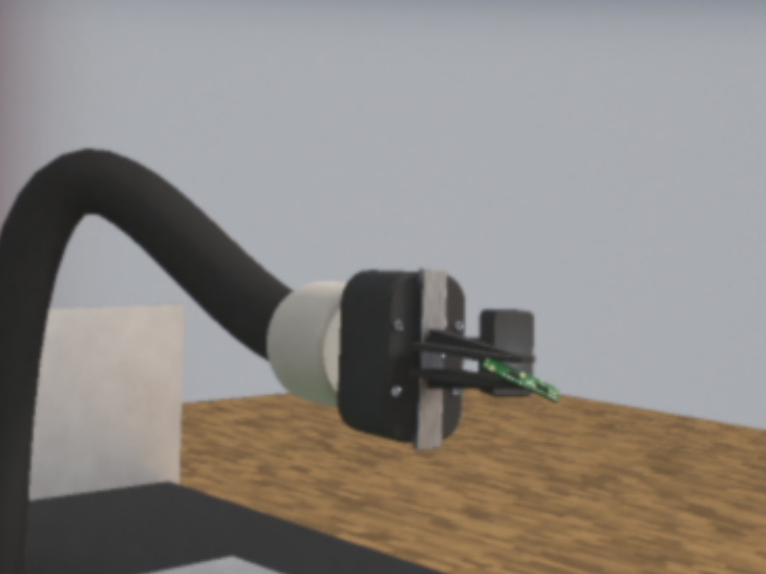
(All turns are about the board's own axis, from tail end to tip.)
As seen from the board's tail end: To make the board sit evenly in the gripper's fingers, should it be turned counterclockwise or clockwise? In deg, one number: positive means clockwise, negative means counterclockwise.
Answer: 22.4
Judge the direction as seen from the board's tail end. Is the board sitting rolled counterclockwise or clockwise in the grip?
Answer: Counterclockwise
